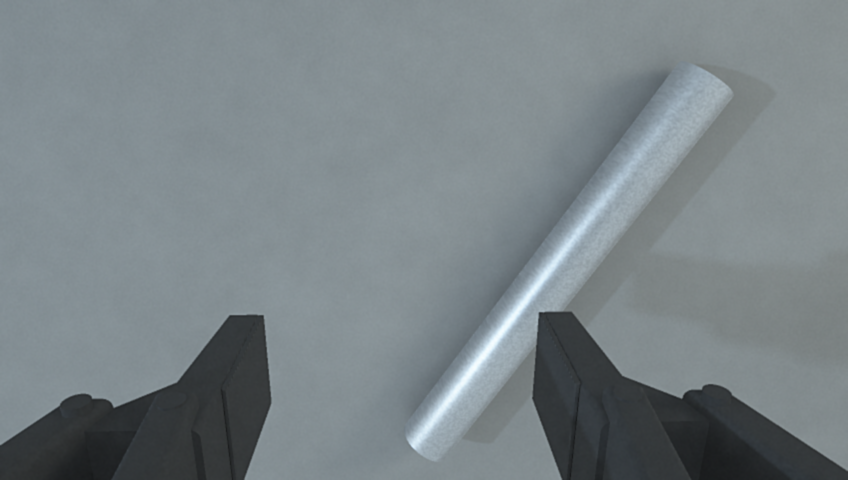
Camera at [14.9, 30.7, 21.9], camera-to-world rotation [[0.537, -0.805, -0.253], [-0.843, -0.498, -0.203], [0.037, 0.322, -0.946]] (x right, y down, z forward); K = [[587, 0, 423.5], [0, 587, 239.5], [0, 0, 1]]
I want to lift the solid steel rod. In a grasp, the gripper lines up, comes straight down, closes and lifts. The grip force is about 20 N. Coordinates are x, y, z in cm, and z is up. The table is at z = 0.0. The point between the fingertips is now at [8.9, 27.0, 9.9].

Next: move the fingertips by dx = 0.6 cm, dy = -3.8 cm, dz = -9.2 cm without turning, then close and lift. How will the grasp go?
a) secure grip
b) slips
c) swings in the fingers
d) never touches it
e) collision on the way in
e

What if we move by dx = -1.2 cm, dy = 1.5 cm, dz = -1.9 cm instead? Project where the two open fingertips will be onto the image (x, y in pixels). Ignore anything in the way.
[211, 329] and [447, 327]

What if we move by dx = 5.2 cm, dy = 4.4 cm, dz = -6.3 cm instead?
[263, 47] and [473, 48]

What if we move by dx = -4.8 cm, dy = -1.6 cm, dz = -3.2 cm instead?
[262, 447] and [462, 443]

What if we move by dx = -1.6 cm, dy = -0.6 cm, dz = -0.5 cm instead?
[263, 407] and [512, 403]

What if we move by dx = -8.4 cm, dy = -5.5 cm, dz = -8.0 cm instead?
[333, 472] and [481, 469]

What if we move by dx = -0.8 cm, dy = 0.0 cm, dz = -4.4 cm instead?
[285, 306] and [488, 304]

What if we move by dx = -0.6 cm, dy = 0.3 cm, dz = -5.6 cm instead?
[289, 278] and [480, 277]

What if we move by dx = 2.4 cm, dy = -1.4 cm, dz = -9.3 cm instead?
[386, 200] and [550, 200]
